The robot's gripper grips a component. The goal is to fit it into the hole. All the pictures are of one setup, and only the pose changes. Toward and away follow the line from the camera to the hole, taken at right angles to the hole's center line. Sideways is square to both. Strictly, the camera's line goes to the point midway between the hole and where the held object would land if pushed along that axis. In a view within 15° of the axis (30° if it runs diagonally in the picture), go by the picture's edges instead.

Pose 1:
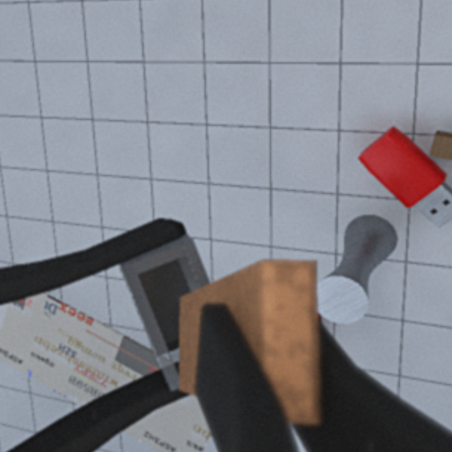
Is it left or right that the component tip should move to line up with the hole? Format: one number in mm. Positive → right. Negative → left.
-2.0
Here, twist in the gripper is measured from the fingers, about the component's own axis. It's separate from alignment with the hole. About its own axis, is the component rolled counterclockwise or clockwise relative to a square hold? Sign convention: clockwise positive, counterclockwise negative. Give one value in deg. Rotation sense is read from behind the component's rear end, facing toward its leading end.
1
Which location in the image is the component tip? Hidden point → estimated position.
(194, 343)

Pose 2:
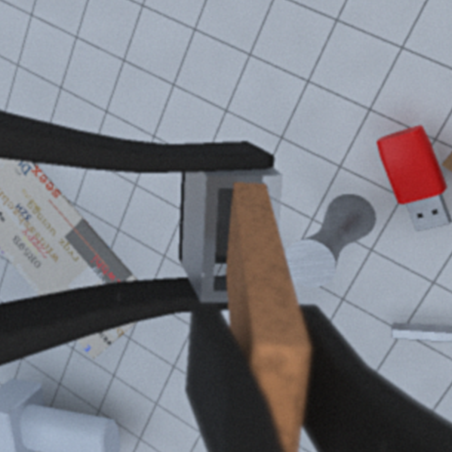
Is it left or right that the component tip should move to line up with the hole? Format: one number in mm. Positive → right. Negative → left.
1.6
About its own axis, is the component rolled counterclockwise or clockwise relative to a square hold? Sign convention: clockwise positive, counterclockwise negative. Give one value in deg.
0
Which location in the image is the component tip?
(245, 226)

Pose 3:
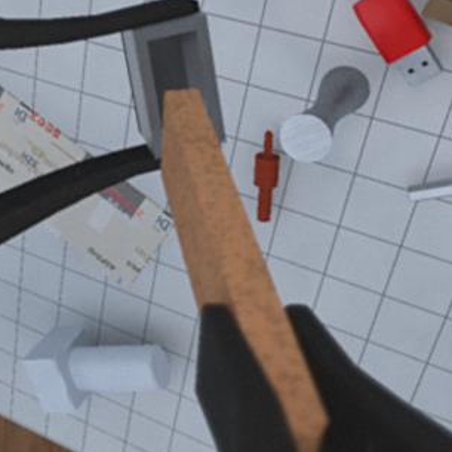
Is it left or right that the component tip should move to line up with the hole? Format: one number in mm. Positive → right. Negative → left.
3.7
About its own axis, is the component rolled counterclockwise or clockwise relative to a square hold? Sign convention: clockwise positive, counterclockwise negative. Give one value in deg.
-4
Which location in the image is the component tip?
(177, 130)

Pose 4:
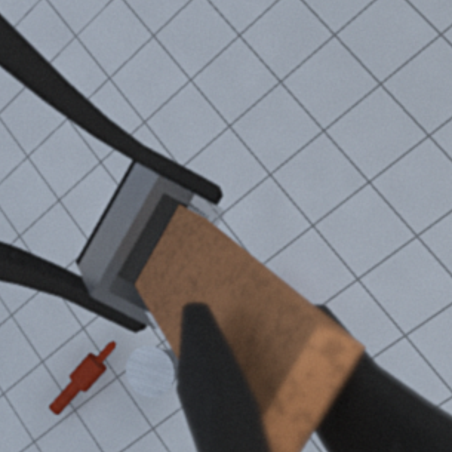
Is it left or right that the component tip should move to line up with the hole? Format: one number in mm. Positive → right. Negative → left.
-1.9
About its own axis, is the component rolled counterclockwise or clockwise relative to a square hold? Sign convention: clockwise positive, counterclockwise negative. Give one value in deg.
27
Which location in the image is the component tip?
(169, 250)

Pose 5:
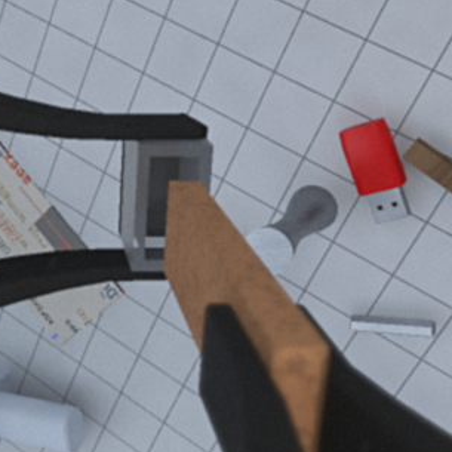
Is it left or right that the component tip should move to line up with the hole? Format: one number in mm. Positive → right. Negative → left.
0.0
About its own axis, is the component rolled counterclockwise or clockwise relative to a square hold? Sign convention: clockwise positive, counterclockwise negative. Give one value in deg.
0
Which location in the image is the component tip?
(180, 224)
